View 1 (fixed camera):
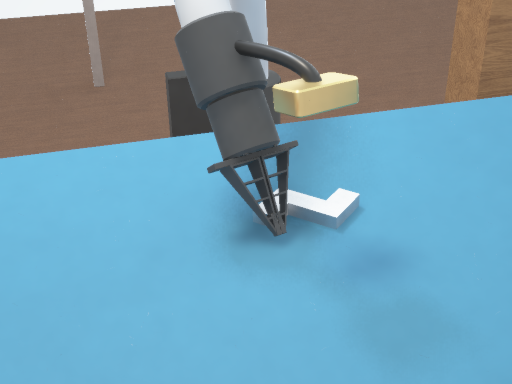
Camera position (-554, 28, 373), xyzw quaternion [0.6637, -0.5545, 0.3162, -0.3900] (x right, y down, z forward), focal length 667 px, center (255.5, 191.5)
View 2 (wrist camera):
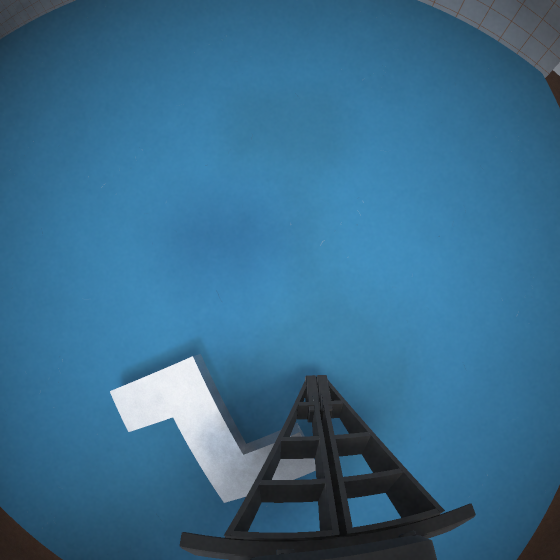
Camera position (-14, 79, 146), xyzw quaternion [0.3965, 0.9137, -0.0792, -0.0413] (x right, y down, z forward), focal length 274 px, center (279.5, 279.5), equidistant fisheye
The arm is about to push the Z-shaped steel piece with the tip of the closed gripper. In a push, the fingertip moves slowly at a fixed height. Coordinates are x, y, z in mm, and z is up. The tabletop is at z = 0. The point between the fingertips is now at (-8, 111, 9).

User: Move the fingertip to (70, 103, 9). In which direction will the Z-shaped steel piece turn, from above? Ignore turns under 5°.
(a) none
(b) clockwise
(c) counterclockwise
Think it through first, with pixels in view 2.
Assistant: The push goes from (315, 381) to (203, 467).
In view 2, it goes mostly left.
The center of mass is at (210, 431).
The push's line passes below the center of mass.
Pushing left, below the center of mass, turns it clockwise.
Answer: b

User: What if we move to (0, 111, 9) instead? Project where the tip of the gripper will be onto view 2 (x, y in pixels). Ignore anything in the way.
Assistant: (304, 392)

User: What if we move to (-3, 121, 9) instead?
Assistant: (321, 399)

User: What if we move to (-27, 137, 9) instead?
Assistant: (375, 383)

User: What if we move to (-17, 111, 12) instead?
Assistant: (328, 368)

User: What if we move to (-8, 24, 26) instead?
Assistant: (183, 257)

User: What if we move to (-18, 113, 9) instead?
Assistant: (331, 370)
